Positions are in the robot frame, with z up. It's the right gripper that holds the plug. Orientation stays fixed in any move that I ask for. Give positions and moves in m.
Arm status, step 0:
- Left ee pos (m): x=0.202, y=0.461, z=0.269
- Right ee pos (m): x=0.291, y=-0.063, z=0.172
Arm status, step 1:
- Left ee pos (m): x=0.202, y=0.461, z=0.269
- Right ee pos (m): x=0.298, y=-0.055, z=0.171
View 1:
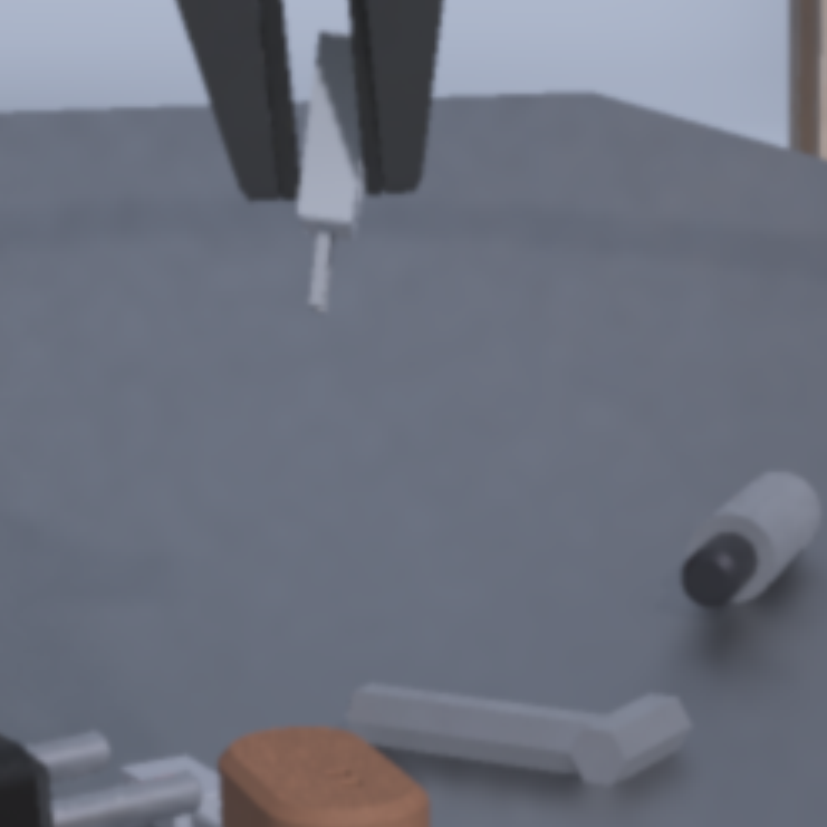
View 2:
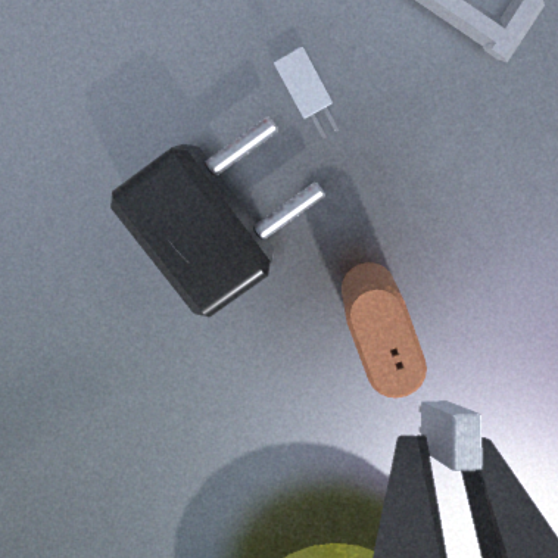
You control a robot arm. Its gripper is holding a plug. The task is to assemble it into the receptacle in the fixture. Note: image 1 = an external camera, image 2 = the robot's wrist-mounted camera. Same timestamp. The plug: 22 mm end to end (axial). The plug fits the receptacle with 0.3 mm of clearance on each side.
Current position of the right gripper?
x=0.298, y=-0.055, z=0.171
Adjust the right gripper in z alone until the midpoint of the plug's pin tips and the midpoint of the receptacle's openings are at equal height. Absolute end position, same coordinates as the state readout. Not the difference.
x=0.298, y=-0.055, z=0.131
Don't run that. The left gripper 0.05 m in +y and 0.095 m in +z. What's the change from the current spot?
x=0.000, y=0.050, z=0.095
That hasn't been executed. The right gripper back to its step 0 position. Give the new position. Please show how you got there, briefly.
Now at x=0.298, y=-0.055, z=0.171
Move by x=-0.007, y=-0.008, z=0.001
x: 0.298 - 0.007 = 0.291
y: -0.055 - 0.008 = -0.063
z: 0.171 + 0.001 = 0.172
Final answer: x=0.291, y=-0.063, z=0.172
